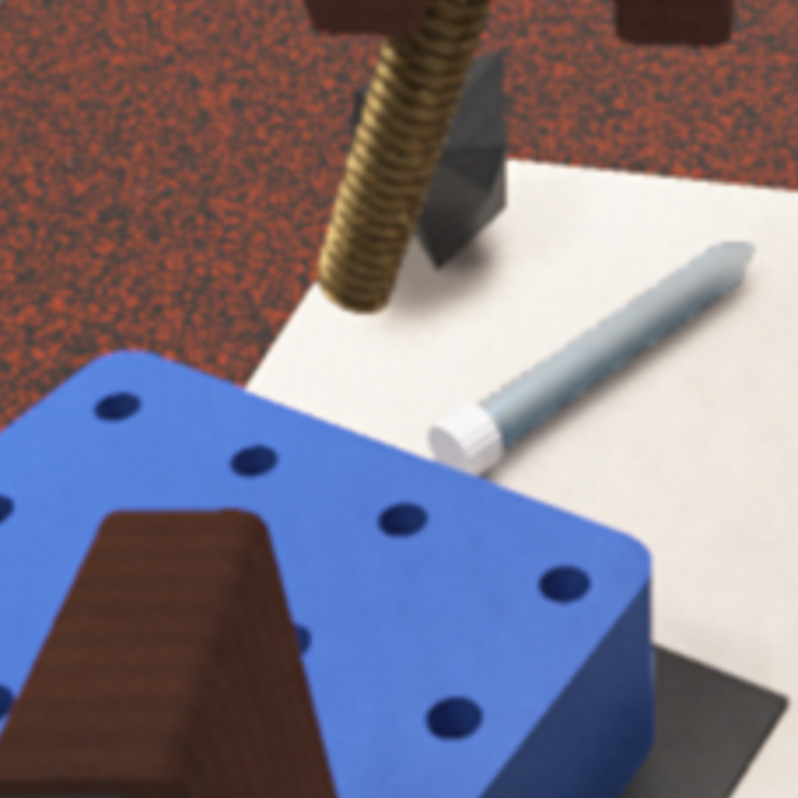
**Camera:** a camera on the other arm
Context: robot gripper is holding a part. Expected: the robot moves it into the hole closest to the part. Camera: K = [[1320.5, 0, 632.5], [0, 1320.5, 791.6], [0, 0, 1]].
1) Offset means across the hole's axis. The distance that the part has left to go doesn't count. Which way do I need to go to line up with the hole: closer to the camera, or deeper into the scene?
Closer to the camera.
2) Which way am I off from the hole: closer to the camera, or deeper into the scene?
Deeper into the scene.
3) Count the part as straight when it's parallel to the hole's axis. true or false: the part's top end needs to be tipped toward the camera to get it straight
false
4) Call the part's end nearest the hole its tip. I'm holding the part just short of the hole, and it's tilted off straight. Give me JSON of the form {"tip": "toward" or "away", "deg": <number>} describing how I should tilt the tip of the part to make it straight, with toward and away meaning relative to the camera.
{"tip": "toward", "deg": 11}
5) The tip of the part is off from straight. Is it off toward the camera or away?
away
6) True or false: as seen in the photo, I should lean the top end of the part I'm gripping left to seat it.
True
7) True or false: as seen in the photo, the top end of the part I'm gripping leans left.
False
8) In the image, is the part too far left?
Yes
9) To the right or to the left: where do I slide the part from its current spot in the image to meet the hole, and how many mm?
To the right, 1.8 mm
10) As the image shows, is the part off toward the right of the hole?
No
